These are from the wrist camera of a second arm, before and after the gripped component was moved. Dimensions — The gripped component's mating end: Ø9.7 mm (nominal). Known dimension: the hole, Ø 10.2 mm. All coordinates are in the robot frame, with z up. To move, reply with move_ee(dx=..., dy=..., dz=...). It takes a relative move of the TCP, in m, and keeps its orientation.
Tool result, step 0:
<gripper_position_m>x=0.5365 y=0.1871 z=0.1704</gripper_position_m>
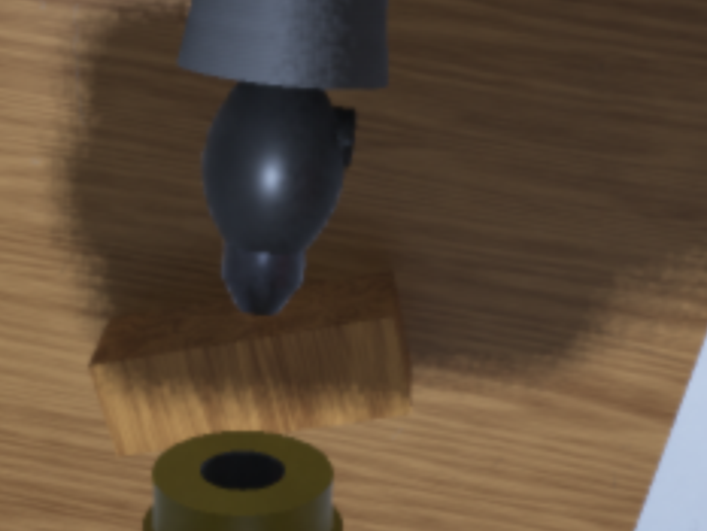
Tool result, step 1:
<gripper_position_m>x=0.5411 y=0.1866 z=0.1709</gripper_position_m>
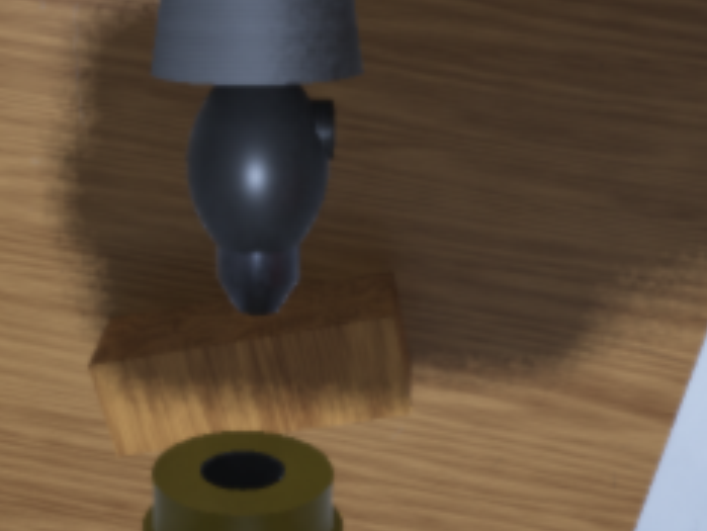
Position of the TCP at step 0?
x=0.5365 y=0.1871 z=0.1704
